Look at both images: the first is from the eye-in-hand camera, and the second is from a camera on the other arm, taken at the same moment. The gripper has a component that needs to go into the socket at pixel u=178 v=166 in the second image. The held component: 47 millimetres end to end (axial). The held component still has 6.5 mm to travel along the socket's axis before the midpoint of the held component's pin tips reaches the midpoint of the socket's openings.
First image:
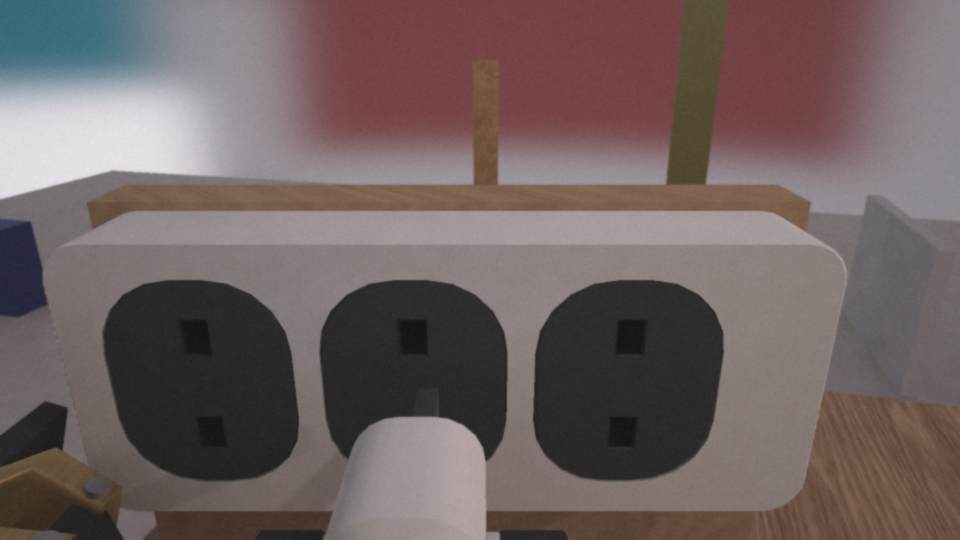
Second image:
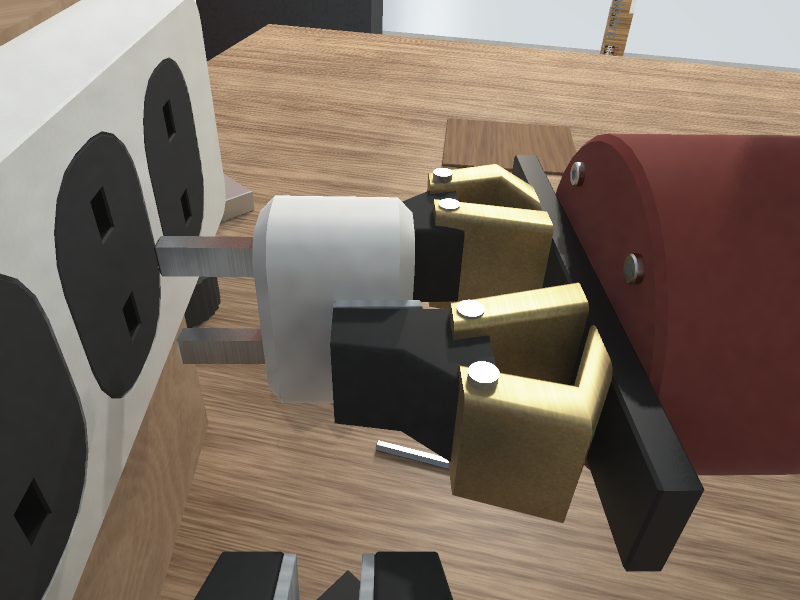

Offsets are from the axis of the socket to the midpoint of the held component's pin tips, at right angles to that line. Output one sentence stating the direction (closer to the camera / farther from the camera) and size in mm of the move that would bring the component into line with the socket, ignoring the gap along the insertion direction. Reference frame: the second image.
Move it 29 mm farther from the camera.
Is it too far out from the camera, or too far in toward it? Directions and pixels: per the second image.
Too far in toward the camera, 29 mm.
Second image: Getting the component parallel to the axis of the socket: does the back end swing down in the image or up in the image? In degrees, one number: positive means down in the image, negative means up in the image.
0.0
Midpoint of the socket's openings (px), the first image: [626, 387]
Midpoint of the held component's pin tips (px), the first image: [430, 449]
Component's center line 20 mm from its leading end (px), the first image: [421, 520]
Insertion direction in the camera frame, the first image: [0.00, -0.35, 0.94]
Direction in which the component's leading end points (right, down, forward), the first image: [0.00, -0.35, 0.94]
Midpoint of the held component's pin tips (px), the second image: [170, 303]
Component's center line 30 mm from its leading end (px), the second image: [324, 304]
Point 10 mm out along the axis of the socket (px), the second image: [221, 167]
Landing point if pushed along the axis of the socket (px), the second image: [136, 303]
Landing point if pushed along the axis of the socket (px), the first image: [432, 430]
